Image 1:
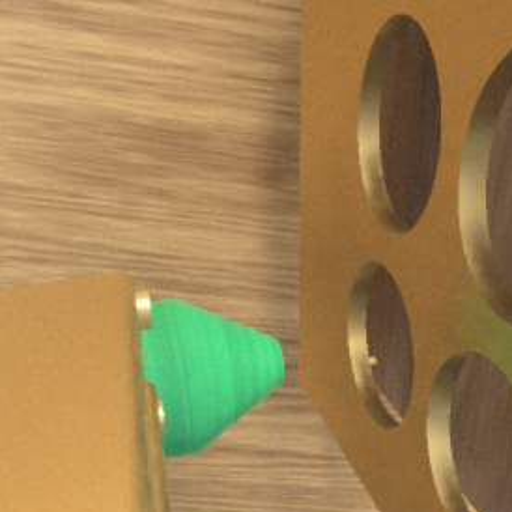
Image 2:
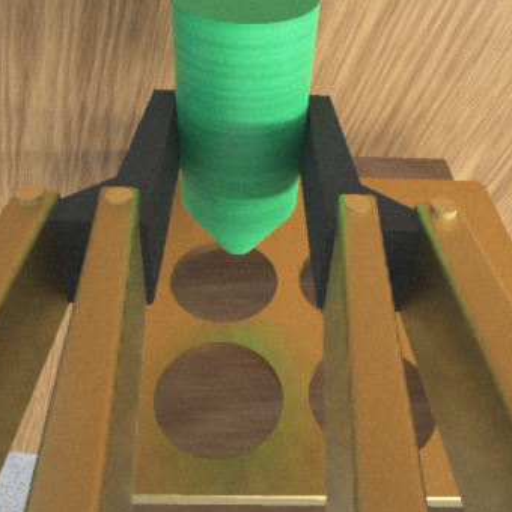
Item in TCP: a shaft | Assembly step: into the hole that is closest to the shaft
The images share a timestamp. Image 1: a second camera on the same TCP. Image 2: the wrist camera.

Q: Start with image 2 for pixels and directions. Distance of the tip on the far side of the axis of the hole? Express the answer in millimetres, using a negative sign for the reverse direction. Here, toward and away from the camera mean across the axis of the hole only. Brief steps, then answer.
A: Image 2: tip at (237, 243), hole at (224, 278)
Image 1: tip at (277, 361), hole at (377, 346)
Let g be the gap along the axis, d the offset away from image 2's camera, and s the offset to the right in image 2
s ≈ 3.9 mm
In image 2 it looks 10.2 mm out along the axis: 0.66 g + 0.75 d - 0.01 s = 10.2
In image 1 it looks 18.5 mm out along the axis: 0.94 g + 0.31 d - 0.17 s = 18.5
Solving: g = 22.4 mm, d = -6.0 mm
So: -6.0

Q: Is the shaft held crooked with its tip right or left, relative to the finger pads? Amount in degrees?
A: 0°

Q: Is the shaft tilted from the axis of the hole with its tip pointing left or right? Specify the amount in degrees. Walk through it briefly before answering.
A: Tip at (237, 243)
50 mm back along its center line: (242, 90)
If it were straight, that would be at (242, 90)
The difference has a component of 0.1 px left
At about 4.32 px/mm, that's 0.1 / 4.32 = 0.0 mm
Its tail end leans asin(0.0 / 50) = 0° that way
So: 0°

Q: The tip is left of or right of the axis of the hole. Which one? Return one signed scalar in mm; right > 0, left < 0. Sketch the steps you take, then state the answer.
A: Tip at (237, 243), hole at (224, 278)
Gap along the axis ≈ 22.4 mm
Pushed straight in, it lands at (235, 293)
Its miss has a component of 12.2 px right
Scale that way ≈ 3.15 px/mm
Offset = 12.2 / 3.15 = 3.9 mm
So: 3.9
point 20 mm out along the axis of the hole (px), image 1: (281, 363)
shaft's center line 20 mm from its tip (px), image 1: (177, 378)
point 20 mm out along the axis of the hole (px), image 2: (224, 234)
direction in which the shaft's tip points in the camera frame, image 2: [-0.04, 0.75, 0.65]
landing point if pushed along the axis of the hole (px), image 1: (390, 342)
